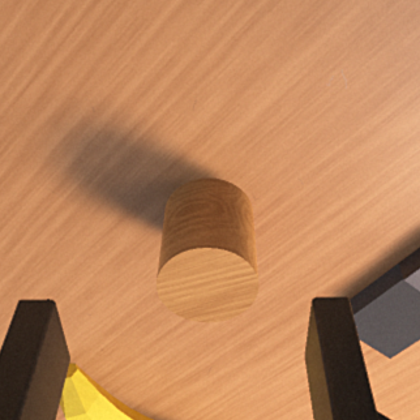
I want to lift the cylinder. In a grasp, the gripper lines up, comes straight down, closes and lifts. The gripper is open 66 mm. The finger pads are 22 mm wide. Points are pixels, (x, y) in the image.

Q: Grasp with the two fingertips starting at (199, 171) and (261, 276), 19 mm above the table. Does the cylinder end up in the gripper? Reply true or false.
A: true
